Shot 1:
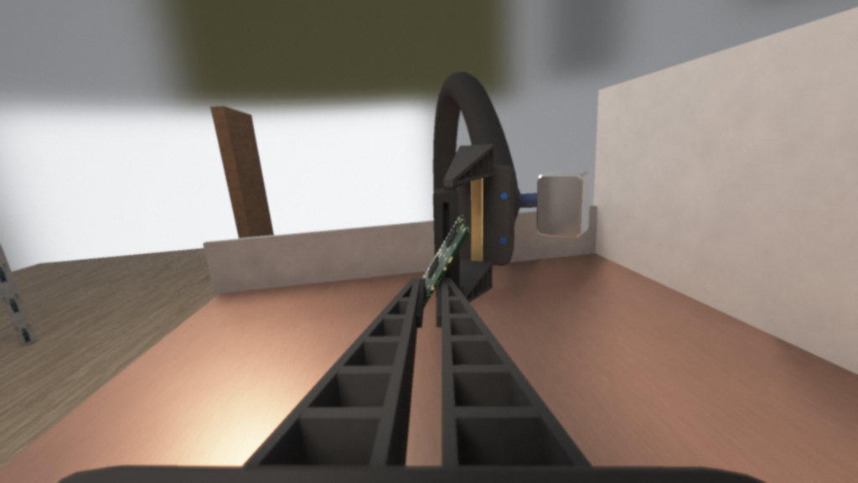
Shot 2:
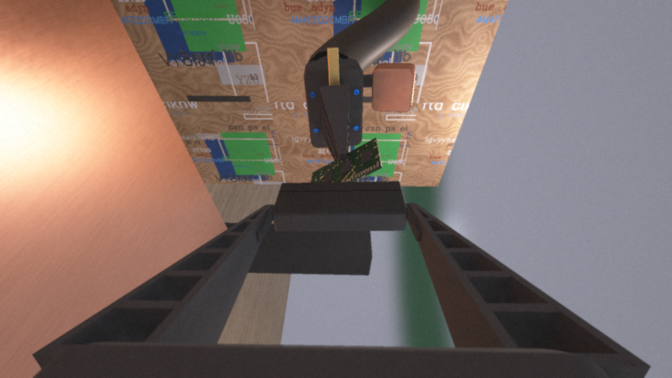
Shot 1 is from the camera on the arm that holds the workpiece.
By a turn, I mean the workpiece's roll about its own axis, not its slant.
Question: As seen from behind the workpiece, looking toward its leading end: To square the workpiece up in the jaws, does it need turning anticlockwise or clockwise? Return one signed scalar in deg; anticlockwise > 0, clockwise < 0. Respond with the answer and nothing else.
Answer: 31
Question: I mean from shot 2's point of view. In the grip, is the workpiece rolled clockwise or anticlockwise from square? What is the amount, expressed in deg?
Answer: 31 deg anticlockwise
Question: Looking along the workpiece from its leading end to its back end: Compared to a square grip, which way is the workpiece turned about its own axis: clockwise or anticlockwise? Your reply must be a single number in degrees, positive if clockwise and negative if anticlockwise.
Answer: -31
